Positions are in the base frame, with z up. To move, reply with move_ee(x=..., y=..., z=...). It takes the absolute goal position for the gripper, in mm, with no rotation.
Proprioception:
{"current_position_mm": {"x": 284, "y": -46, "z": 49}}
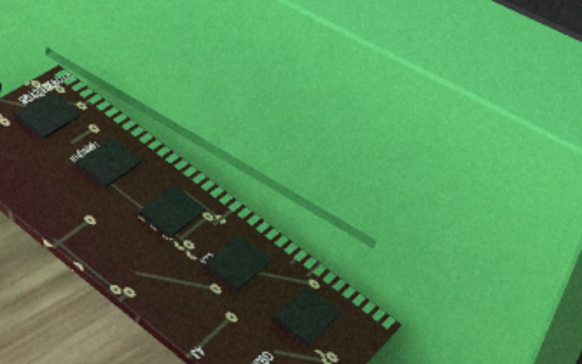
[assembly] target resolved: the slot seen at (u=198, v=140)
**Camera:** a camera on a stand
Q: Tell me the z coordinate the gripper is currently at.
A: 49 mm
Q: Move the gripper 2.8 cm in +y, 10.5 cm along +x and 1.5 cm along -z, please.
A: move_ee(x=389, y=-18, z=34)
